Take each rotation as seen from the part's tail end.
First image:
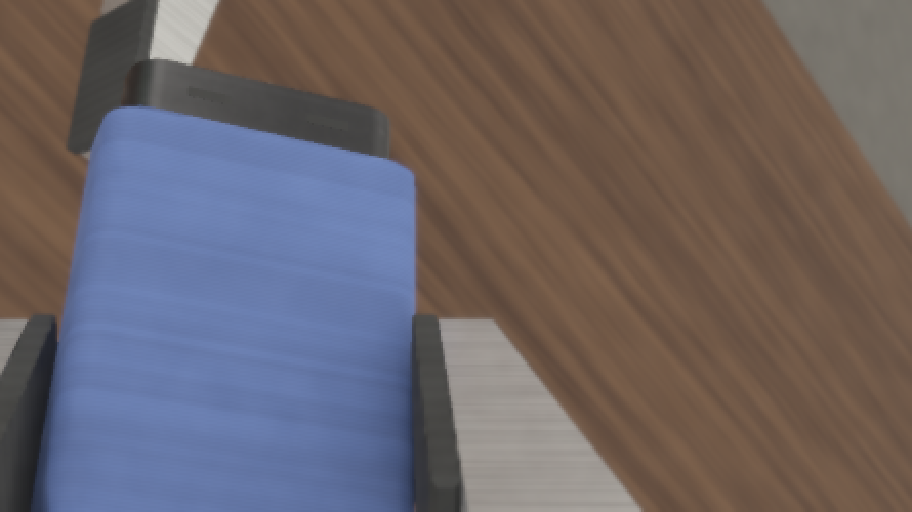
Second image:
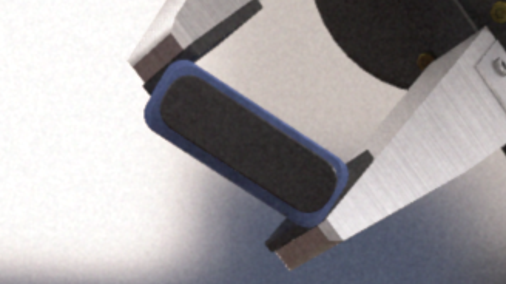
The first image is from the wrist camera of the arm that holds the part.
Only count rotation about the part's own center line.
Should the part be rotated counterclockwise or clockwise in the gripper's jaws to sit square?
counterclockwise

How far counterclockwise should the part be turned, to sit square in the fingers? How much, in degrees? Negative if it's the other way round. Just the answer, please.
19.7
